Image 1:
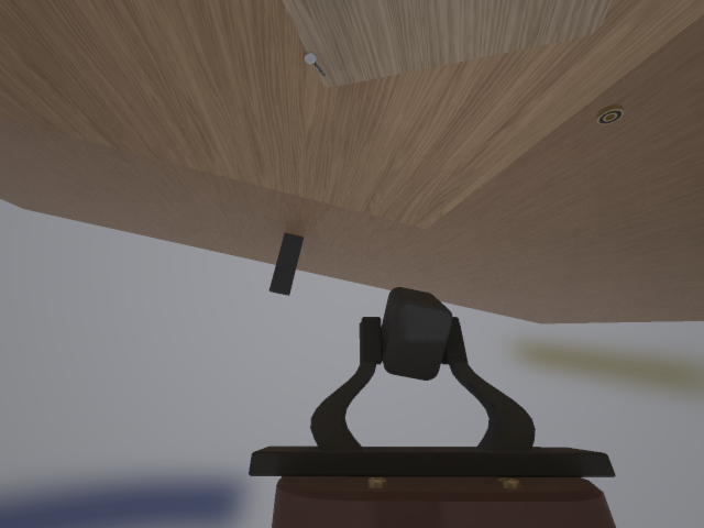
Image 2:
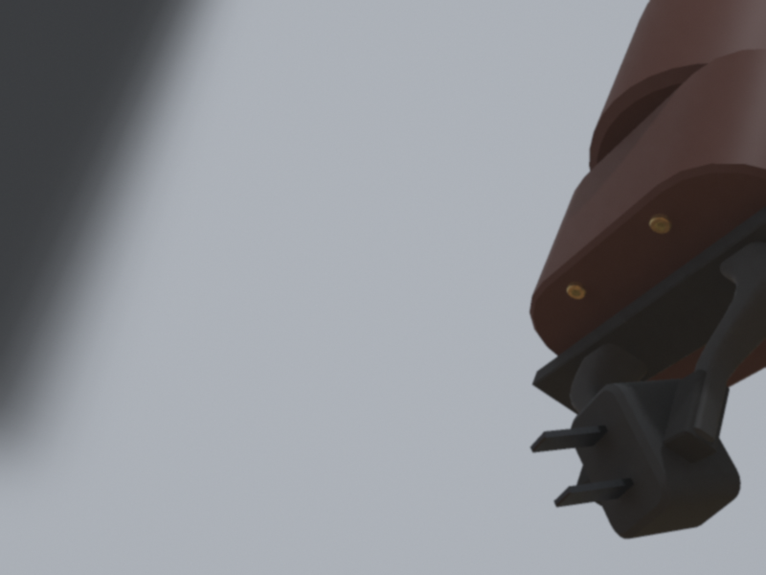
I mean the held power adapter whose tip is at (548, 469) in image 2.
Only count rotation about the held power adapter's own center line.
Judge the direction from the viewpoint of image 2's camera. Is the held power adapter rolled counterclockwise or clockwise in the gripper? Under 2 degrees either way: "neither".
Counterclockwise

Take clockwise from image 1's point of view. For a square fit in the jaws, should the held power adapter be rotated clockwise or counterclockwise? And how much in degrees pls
Counterclockwise, 11 degrees

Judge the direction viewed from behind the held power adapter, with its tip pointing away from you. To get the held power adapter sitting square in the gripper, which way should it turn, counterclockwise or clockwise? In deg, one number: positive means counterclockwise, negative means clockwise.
11

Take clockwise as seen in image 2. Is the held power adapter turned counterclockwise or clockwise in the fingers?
Counterclockwise
